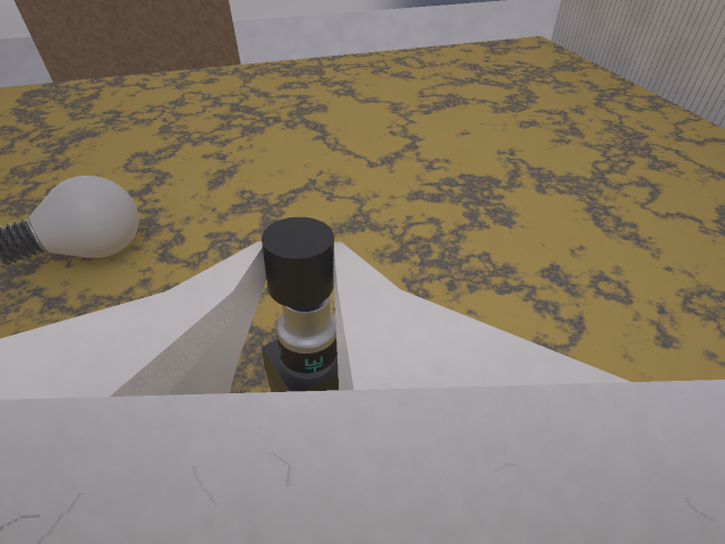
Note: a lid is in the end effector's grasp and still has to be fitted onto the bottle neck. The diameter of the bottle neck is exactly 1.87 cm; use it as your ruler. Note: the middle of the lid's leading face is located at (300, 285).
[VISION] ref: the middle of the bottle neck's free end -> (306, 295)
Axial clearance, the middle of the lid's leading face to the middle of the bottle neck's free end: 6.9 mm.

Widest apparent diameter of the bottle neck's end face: 49 px
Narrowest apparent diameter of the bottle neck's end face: 33 px
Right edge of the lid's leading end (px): (333, 283)
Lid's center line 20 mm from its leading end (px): (298, 242)
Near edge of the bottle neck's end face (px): (306, 312)
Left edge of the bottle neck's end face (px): (281, 296)
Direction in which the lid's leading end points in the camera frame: [-0.05, 0.76, 0.65]
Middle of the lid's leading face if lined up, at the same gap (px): (305, 281)
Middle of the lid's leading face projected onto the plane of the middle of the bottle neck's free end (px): (301, 299)
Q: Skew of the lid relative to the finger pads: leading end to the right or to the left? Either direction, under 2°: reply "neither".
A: neither
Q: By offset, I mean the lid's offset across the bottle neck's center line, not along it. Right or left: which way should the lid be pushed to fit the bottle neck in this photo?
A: It should be pushed to the right.
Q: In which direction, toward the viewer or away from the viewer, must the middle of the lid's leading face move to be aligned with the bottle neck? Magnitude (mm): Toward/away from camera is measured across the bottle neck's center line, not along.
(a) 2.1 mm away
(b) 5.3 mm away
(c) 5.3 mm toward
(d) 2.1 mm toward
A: a
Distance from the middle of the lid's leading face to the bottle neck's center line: 2.7 mm
